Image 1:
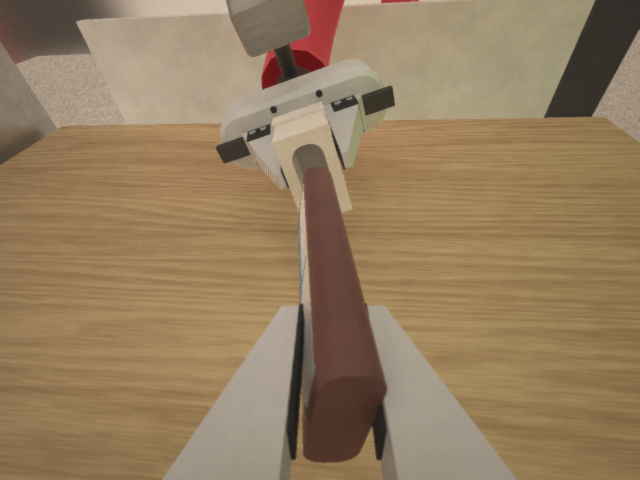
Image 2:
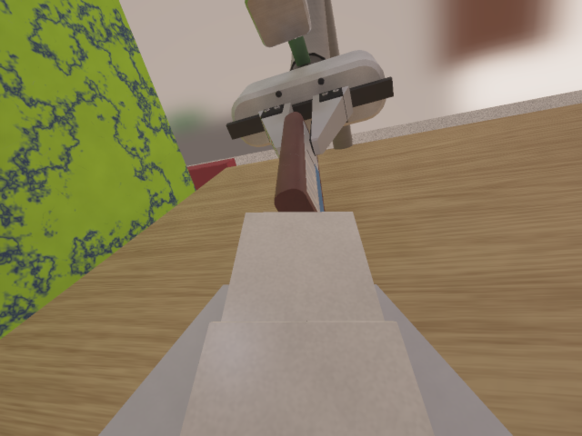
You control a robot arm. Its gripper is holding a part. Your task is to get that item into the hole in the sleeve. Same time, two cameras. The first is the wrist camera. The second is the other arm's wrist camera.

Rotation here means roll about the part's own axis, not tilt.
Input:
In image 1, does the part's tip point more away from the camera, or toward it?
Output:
Away
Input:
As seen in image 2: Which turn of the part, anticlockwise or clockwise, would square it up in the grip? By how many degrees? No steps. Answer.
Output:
Clockwise, 9°
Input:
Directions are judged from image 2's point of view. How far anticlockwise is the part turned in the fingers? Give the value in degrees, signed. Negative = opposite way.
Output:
+9
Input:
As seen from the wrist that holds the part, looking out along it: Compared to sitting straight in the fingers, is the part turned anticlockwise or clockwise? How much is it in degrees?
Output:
Clockwise, 9°
